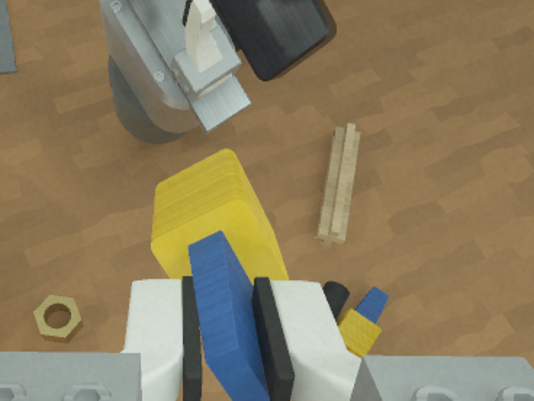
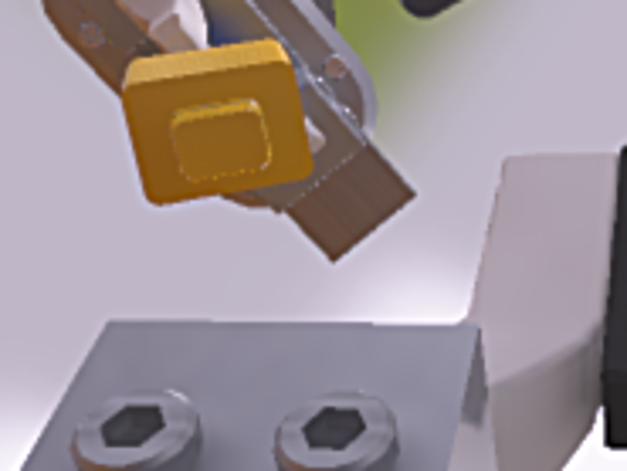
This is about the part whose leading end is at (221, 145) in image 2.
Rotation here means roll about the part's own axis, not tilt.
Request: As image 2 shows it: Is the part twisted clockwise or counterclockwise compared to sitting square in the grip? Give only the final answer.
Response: clockwise
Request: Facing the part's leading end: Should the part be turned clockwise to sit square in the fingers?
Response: no
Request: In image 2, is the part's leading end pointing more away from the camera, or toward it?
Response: toward
